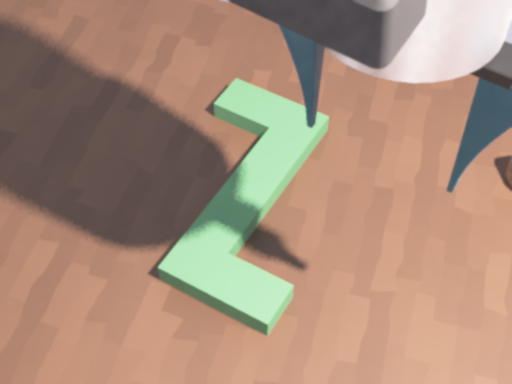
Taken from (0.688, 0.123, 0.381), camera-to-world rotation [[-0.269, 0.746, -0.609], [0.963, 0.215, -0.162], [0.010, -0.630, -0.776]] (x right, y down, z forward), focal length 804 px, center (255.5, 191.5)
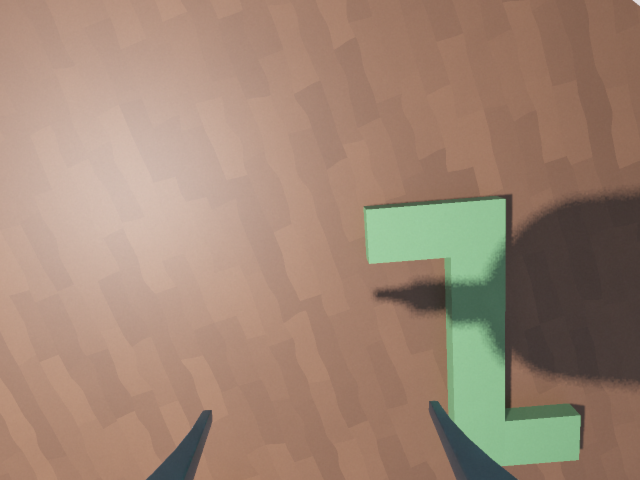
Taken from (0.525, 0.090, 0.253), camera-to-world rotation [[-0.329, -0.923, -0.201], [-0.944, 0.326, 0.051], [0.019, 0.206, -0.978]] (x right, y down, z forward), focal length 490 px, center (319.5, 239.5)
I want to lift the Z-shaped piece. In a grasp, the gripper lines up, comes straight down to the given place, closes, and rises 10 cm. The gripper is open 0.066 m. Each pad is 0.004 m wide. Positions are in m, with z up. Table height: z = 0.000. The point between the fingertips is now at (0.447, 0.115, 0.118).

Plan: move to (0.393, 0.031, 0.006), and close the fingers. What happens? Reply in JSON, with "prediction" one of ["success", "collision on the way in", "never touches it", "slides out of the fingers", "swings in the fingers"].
{"prediction": "success"}
